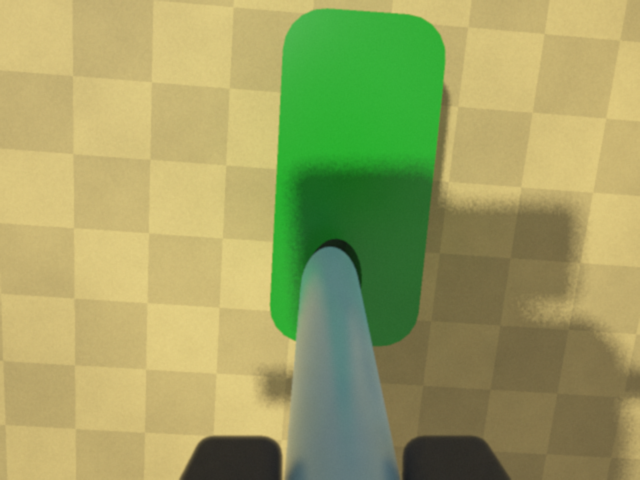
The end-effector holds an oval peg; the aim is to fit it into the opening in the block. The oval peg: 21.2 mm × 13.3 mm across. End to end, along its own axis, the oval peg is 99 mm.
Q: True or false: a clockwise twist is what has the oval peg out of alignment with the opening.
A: False
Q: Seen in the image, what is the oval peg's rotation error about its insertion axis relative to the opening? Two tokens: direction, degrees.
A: anticlockwise 4
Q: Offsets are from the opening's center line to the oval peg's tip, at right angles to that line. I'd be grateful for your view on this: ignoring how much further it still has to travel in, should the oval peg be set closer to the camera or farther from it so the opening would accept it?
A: farther
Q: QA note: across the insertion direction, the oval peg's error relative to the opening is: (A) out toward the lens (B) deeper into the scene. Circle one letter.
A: A
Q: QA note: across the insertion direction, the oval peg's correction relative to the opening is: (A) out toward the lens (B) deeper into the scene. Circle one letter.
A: B
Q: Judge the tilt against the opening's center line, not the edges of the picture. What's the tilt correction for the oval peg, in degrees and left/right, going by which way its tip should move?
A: 2° left
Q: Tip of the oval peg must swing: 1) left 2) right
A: 1
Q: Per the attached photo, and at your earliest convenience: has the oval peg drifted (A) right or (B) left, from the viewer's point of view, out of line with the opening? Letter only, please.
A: B
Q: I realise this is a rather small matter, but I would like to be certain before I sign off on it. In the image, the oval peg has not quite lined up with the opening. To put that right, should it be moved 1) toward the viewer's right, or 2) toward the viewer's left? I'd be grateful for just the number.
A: 1
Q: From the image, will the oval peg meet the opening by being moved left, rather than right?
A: No
